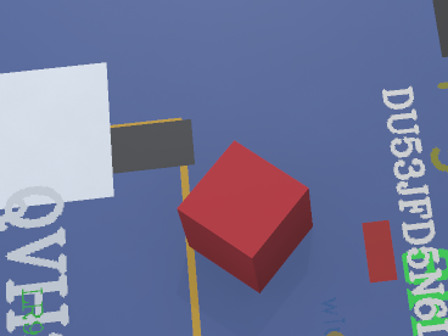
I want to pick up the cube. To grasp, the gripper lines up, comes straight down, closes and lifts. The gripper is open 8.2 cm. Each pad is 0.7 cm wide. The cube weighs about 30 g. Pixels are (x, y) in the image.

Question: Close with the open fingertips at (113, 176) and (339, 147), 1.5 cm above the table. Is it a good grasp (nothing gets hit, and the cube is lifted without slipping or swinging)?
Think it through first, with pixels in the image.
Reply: Way in: clear.
The fingers overlap it by 1.8 cm from their tips.
They meet a corner or a slope.
That's too steep for friction to hold.
Answer: No.
